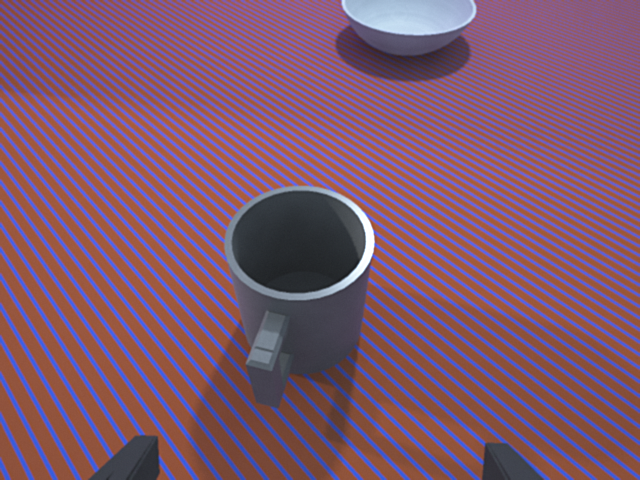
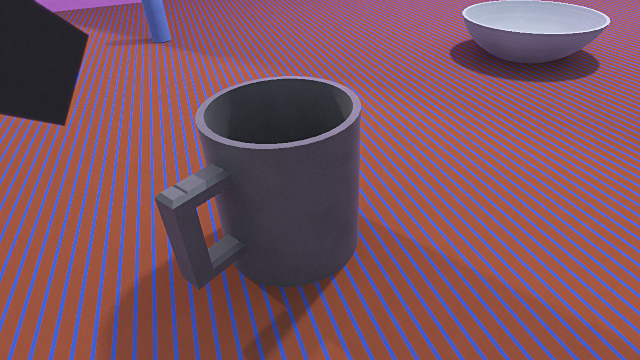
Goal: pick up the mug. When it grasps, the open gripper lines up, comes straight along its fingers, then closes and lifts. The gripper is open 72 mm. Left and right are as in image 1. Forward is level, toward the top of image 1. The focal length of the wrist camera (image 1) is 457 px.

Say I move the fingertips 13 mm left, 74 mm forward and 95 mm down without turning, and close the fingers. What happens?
It's held firmly, and lifts cleanly.

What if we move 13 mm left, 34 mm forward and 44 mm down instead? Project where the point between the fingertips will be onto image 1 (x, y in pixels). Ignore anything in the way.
(282, 386)
